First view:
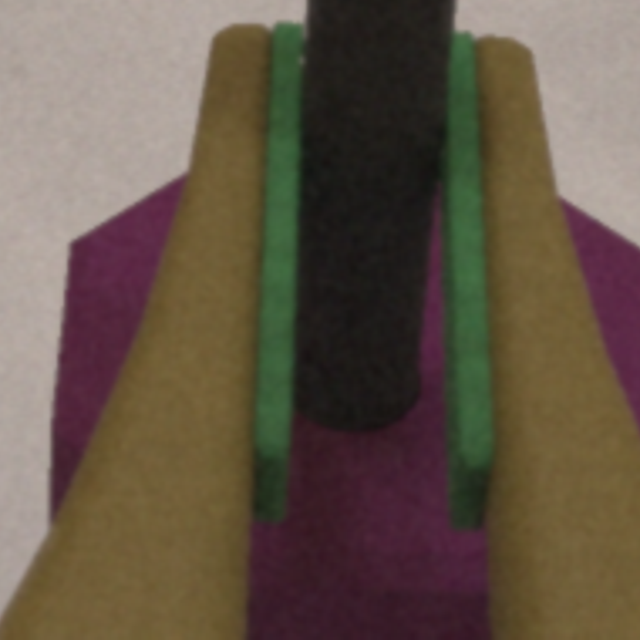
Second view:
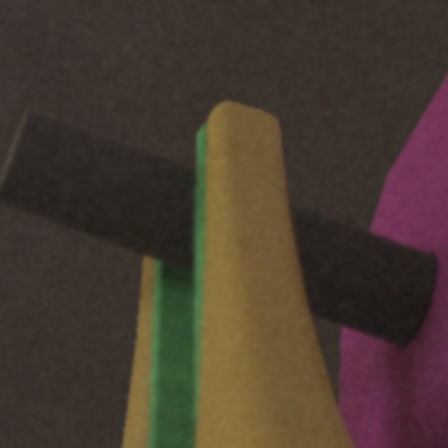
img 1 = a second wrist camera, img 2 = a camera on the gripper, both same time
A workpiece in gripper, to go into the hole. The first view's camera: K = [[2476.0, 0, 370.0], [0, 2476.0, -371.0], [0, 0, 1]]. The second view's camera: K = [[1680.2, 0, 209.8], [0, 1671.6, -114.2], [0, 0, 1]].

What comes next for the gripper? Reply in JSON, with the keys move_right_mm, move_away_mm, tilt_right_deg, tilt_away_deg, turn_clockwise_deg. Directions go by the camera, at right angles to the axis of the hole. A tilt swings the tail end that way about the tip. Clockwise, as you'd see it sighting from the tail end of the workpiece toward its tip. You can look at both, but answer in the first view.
{"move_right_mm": 0.1, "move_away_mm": 0.0, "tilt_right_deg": 0, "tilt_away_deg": 0, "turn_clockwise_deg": 0}
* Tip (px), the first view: (349, 377)
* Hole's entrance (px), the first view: (351, 379)
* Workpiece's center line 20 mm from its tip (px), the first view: (375, 78)
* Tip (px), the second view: (413, 299)
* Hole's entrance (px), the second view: (416, 299)
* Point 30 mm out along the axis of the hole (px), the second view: (43, 165)
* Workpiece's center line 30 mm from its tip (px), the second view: (41, 165)
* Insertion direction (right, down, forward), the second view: [0.93, 0.36, 0.11]
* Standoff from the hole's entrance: 0.2 mm
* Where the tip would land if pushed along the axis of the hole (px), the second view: (415, 300)
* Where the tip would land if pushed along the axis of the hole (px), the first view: (349, 379)
